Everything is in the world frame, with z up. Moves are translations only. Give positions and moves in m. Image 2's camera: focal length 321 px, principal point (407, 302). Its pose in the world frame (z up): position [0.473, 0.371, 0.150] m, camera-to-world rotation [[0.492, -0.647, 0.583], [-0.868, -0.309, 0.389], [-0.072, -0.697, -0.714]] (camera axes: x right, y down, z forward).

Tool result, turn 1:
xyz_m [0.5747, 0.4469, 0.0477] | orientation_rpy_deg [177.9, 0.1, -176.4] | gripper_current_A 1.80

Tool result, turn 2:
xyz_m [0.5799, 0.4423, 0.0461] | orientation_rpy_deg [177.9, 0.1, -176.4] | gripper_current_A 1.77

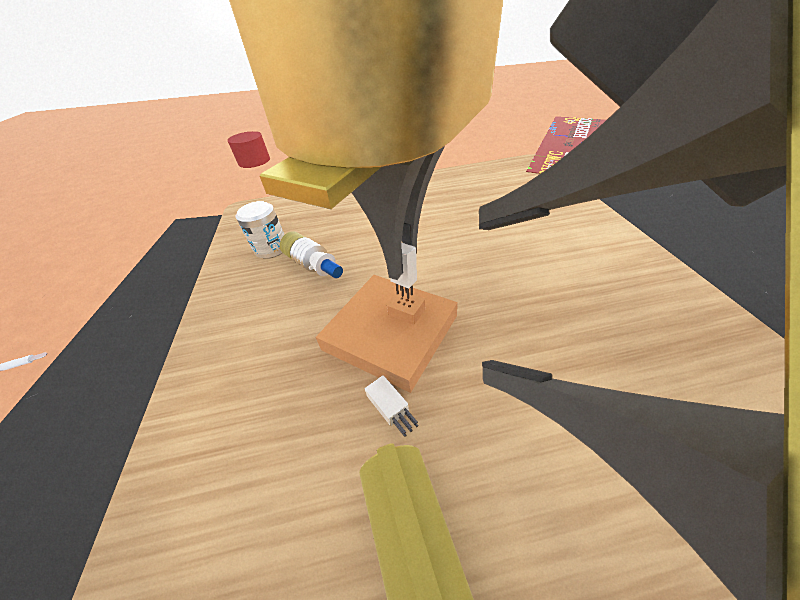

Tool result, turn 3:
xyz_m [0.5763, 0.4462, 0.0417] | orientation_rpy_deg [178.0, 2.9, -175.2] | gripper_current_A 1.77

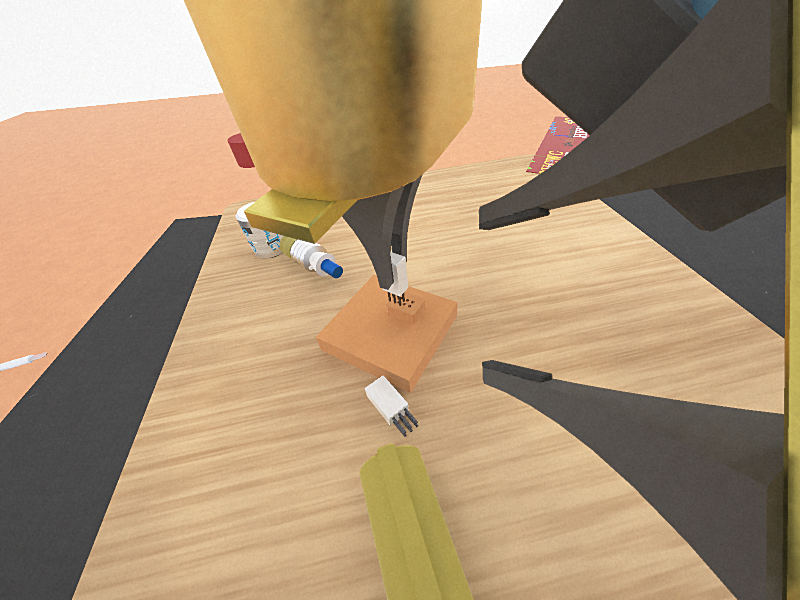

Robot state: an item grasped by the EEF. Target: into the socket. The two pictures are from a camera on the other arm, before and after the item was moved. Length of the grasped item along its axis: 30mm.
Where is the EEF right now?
[0.5763, 0.4462, 0.0417]
